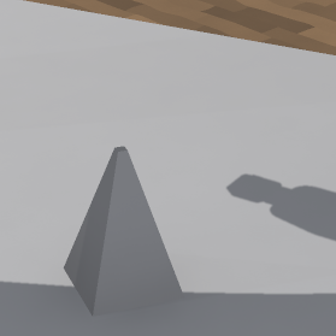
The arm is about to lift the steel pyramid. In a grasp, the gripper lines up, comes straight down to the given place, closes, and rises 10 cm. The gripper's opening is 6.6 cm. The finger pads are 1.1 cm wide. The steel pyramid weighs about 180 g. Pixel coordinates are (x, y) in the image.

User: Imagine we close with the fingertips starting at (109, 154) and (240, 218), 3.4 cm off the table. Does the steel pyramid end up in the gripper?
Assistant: No.
